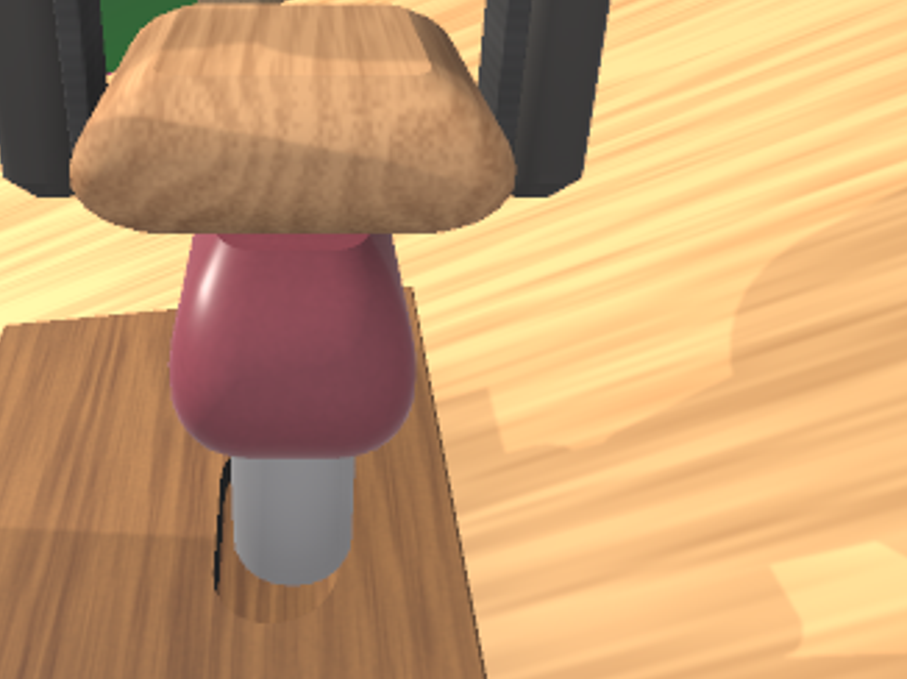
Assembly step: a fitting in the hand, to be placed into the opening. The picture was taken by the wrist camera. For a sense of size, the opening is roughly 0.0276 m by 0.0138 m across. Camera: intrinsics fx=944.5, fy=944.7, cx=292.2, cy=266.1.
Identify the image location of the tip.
(292, 500)
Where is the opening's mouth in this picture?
(276, 518)
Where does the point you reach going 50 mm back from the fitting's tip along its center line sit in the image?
(292, 72)
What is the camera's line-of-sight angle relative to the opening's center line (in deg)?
41°
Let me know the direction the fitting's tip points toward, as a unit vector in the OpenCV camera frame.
[0.00, 0.88, 0.48]
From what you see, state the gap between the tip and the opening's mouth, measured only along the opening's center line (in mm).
2.3 mm
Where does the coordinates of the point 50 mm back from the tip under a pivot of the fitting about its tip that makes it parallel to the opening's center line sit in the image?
(225, 97)
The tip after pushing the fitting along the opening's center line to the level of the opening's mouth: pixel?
(294, 514)
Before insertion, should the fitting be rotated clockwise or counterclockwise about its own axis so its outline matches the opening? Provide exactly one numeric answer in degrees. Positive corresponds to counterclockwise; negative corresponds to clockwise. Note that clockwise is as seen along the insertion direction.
0
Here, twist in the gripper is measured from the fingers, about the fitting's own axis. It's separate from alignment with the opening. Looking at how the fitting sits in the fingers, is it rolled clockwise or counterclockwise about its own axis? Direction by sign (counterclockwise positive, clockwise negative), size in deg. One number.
0
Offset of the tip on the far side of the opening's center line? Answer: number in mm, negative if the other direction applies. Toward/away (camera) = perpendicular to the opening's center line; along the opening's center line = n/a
0.1
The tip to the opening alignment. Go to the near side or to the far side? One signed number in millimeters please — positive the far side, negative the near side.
-0.1
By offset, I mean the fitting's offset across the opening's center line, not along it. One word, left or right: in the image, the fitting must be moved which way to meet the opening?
left
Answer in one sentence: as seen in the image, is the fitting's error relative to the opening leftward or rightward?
Its error is rightward.
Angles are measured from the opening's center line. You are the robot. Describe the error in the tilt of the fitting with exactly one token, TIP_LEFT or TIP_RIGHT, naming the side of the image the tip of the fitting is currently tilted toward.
TIP_LEFT
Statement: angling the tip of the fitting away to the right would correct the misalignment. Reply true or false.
true
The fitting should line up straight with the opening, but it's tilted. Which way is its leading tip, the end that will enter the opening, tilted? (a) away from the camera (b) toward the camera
b
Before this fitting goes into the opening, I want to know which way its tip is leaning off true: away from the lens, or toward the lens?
Toward the lens
